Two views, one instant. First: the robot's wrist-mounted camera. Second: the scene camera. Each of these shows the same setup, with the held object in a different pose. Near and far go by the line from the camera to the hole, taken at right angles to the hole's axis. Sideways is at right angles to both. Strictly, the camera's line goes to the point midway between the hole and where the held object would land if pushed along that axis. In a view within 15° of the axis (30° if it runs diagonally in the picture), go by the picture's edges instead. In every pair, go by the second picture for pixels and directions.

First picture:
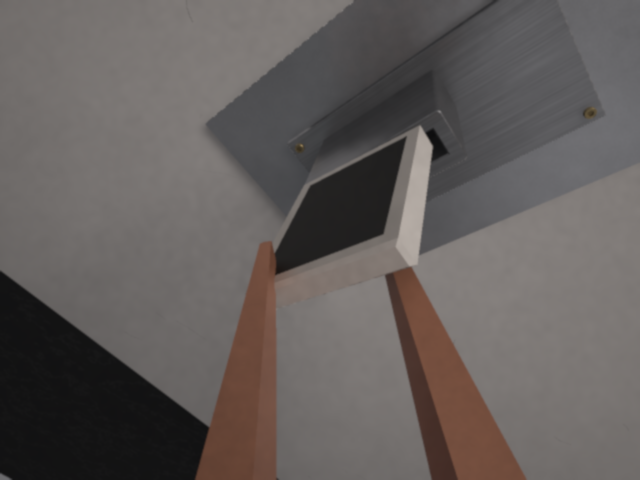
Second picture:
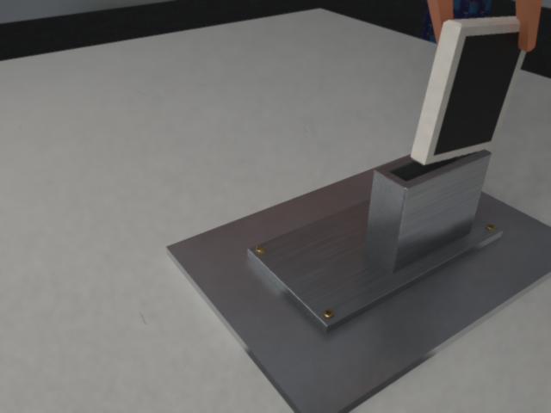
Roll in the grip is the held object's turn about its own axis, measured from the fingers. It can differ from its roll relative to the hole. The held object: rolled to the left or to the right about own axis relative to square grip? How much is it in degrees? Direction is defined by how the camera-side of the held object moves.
30.9 degrees right
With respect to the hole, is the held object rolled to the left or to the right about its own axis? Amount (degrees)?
1.6 degrees left
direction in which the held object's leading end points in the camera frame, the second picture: [-0.09, 0.85, 0.52]

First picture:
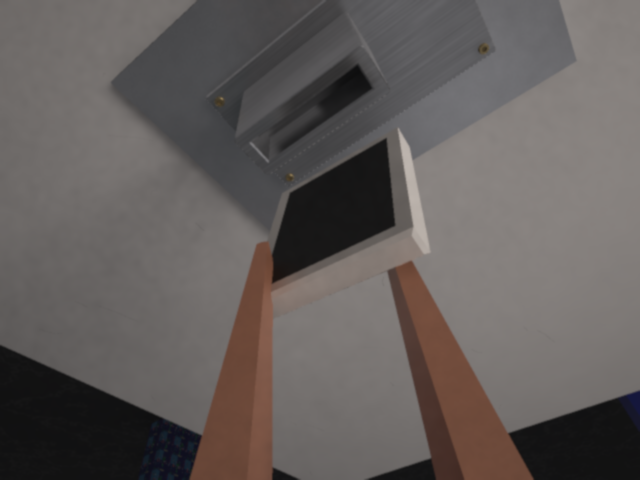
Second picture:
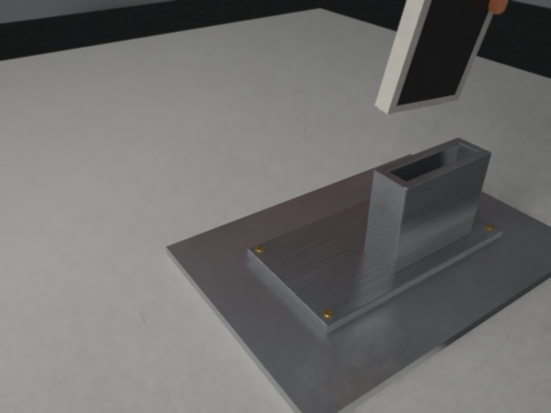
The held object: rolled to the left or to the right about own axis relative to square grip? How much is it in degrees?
28.7 degrees right
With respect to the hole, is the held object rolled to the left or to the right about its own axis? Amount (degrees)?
1.0 degrees left
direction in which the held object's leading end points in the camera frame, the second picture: [-0.15, 0.78, 0.61]

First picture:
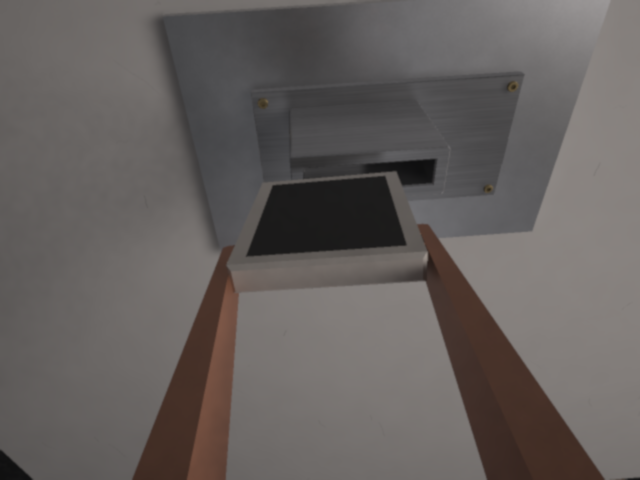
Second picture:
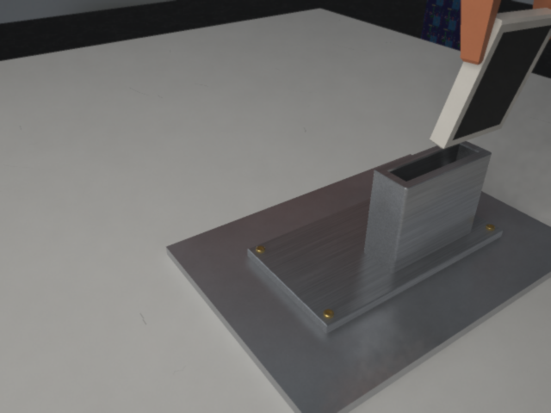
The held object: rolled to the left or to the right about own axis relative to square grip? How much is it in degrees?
0.4 degrees left
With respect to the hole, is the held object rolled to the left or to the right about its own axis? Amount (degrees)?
3.1 degrees right
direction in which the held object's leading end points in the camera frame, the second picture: [-0.18, 0.76, 0.63]
